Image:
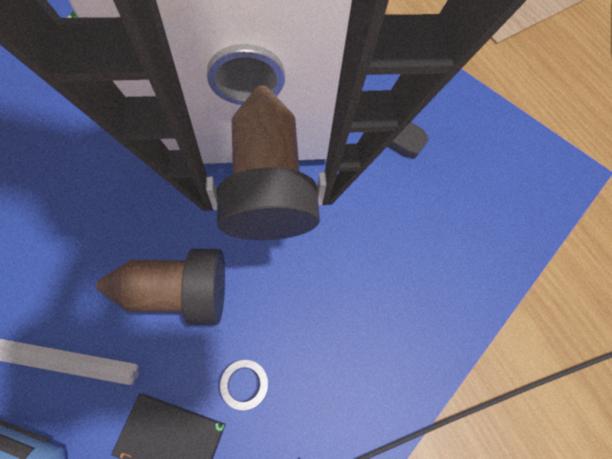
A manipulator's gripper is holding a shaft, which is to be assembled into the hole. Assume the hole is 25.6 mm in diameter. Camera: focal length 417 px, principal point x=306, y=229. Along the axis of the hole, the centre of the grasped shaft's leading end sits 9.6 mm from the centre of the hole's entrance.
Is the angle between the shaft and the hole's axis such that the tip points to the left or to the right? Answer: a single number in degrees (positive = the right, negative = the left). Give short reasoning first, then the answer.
Tip at x=262, y=89
50 mm back along its center line: x=268, y=207
If it were straight, that would be at x=267, y=203
The difference has a component of 0.6 px to the right
At about 2.83 px/mm, that's 0.6 / 2.83 = 0.2 mm
Its rear end leans asin(0.2 / 50) = 0° that way
So: 0

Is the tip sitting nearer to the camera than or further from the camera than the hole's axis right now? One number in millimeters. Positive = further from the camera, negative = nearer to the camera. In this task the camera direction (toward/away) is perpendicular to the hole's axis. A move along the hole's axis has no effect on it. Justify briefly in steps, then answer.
Tip at x=262, y=89, hole at x=246, y=80
Gap along the axis ≈ 9.6 mm
Pushed straight in, it lands at x=261, y=71
Its miss has a component of 9.7 px nearer to the camera
Scale that way ≈ 1.77 px/mm
Offset = 9.7 / 1.77 = 5.5 mm
So: -5.5

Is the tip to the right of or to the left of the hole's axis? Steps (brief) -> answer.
Tip at x=262, y=89, hole at x=246, y=80
Gap along the axis ≈ 9.6 mm
Pushed straight in, it lands at x=261, y=71
Its miss has a component of 14.8 px to the right
Scale that way ≈ 2.46 px/mm
Offset = 14.8 / 2.46 = 6.0 mm
So: Right

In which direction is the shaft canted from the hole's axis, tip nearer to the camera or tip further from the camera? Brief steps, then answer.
If it were straight, the shaft would be seen about 49° from end-on
It's seen about 53° from end-on
Its rear end leans 53 - 49 = 4° further from the camera, so its tip points nearer to the camera
So: Nearer
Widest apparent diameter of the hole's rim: 62 px
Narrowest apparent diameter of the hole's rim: 44 px
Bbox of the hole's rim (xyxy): [215, 57, 277, 101]
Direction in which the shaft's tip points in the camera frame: [-0.08, -0.95, 0.31]
